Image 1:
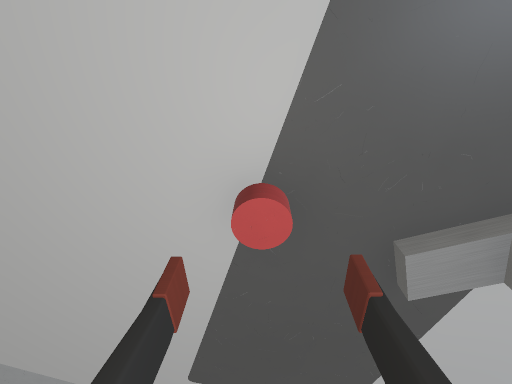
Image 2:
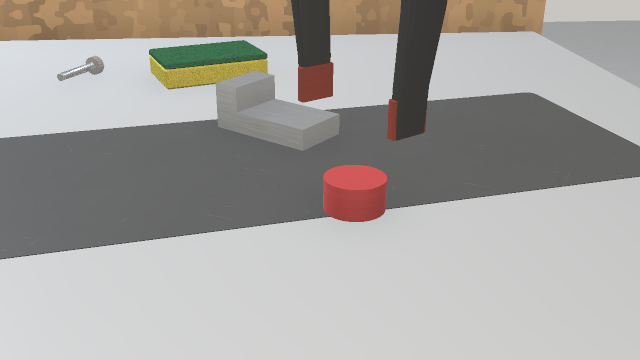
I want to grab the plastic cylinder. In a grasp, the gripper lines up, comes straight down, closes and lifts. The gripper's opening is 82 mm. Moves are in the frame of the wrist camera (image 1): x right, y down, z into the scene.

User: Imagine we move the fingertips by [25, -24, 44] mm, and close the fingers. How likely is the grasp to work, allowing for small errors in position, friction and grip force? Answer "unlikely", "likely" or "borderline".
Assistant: unlikely

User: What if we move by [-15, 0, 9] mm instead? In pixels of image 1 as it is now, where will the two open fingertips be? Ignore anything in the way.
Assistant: [163, 269] and [311, 267]

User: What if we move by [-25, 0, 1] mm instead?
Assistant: [140, 273] and [297, 272]

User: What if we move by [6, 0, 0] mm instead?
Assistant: [197, 274] and [357, 273]

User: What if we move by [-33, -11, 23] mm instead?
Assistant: [144, 243] and [277, 241]
